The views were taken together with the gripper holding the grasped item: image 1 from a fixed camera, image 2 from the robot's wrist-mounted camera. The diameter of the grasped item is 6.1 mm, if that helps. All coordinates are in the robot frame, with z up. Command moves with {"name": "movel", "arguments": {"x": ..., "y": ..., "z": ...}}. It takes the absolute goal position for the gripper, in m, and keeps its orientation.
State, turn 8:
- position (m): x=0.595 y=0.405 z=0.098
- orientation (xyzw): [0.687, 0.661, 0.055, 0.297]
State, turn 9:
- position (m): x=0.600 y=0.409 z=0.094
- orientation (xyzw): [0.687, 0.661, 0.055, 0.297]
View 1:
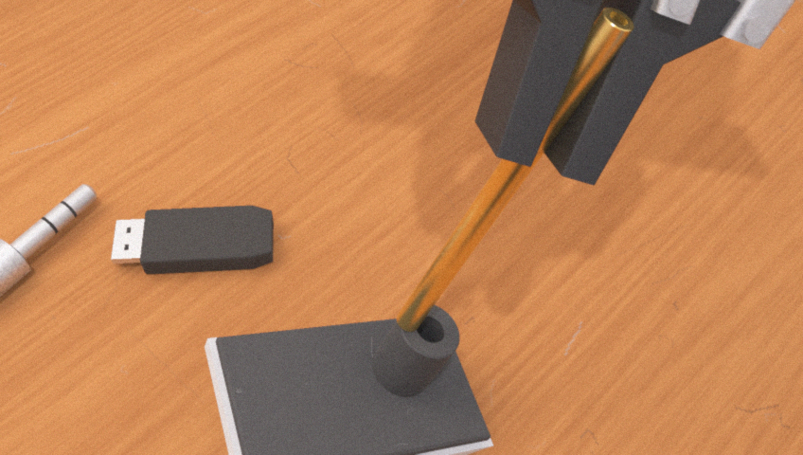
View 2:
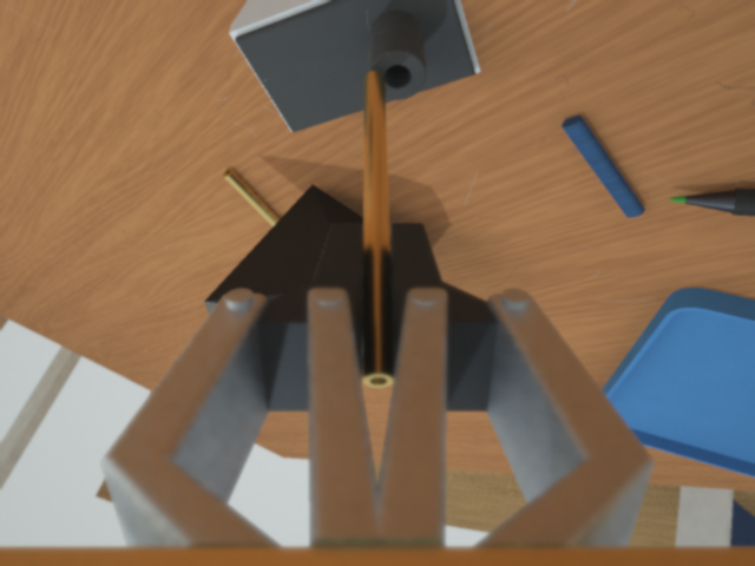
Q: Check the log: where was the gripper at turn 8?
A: x=0.595 y=0.405 z=0.098
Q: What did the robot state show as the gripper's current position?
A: x=0.600 y=0.409 z=0.094
